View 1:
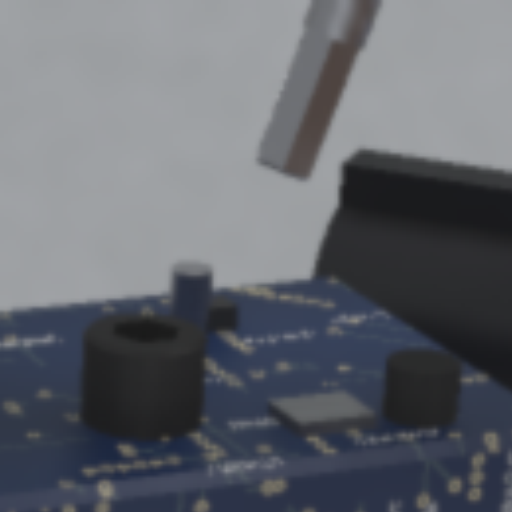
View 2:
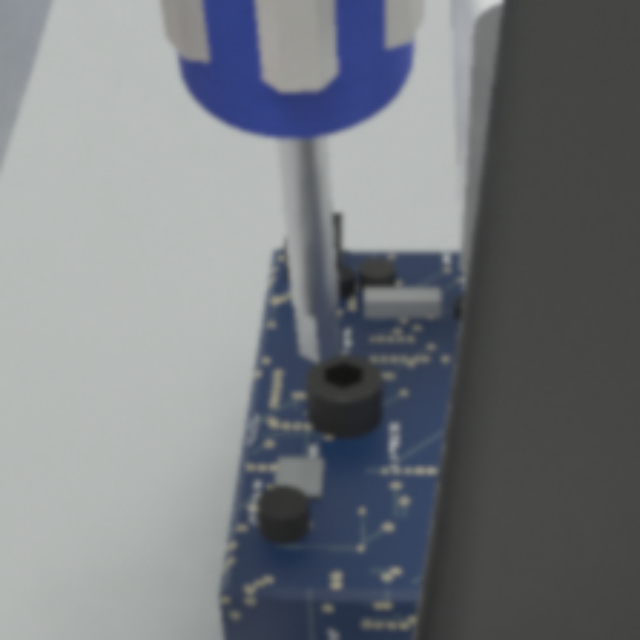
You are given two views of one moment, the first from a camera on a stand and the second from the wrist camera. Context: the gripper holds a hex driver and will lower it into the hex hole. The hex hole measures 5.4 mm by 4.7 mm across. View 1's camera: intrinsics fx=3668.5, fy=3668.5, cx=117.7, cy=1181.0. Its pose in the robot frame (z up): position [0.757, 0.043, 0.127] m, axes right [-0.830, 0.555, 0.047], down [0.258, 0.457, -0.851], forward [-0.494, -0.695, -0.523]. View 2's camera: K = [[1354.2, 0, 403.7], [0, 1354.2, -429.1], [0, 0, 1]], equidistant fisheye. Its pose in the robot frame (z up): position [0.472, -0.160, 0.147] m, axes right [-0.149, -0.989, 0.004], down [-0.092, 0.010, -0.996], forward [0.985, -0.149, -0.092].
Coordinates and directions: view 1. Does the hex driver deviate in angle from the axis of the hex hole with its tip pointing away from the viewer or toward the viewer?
toward

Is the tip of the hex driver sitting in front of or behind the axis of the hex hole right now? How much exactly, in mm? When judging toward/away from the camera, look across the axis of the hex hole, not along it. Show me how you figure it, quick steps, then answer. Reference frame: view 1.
View 1: tip at [281, 170], hex hole at [145, 331]
View 2: tip at [319, 346], hex hole at [343, 375]
Let g be the gap along the axis, d the offset away from view 1's camera, and s the offset to the right in view 1
s ≈ 9.2 mm
In view 1 it looks 11.9 mm out along the axis: 0.95 g + 0.32 d - 0.01 s = 11.9
In view 2 it looks -2.6 mm across the axis (right is positive): 0.86 d - 0.51 s = -2.6
Solving: g = 11.8 mm, d = 2.4 mm
Answer: 2.4 mm behind
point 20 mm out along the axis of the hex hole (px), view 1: [160, 57]
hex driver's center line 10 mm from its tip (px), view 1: [333, 36]
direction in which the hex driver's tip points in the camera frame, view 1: [-0.36, 0.86, 0.36]
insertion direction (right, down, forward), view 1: [-0.05, 0.85, 0.52]
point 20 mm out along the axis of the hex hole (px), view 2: [341, 243]
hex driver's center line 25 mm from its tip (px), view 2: [308, 215]
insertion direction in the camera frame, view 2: [0.00, 1.00, 0.09]
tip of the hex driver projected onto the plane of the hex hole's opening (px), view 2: [322, 423]
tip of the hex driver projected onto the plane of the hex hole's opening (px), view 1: [270, 328]
